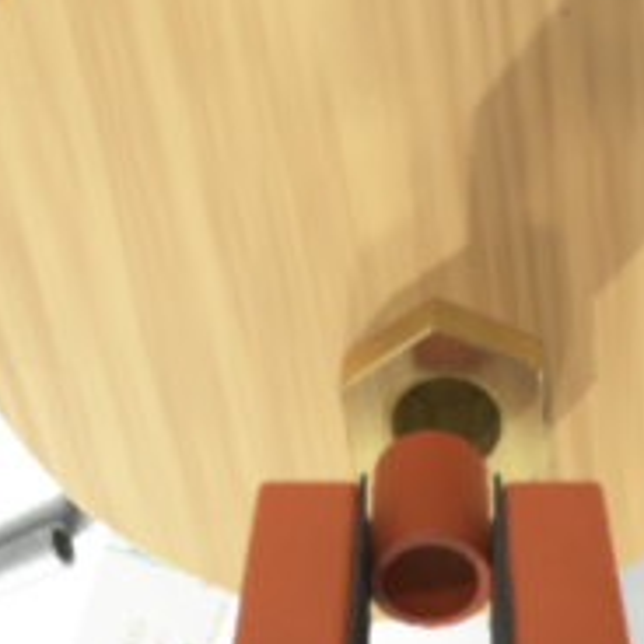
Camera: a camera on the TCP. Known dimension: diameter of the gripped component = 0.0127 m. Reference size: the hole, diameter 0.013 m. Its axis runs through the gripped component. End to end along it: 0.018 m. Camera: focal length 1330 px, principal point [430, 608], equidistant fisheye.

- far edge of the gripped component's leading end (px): [429, 525]
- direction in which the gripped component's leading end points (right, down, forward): [0.00, -0.65, 0.76]
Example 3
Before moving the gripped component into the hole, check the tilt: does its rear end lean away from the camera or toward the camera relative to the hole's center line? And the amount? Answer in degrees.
away, 2°
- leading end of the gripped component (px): [430, 479]
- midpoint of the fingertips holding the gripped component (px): [430, 551]
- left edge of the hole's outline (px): [389, 428]
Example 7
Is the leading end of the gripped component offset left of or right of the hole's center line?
left
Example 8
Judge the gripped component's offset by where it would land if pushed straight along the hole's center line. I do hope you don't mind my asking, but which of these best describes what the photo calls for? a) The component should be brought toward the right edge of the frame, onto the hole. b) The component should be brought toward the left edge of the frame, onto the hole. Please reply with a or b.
a
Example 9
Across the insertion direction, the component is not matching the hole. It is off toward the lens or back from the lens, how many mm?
Back from the lens, 1.2 mm.
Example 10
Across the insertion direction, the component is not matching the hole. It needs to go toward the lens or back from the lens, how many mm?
Toward the lens, 1.2 mm.
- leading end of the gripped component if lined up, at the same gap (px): [445, 470]
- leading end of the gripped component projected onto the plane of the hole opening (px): [432, 439]
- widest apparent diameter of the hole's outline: 113 px
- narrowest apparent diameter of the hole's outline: 96 px
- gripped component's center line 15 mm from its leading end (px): [430, 564]
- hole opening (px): [446, 430]
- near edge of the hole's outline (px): [448, 381]
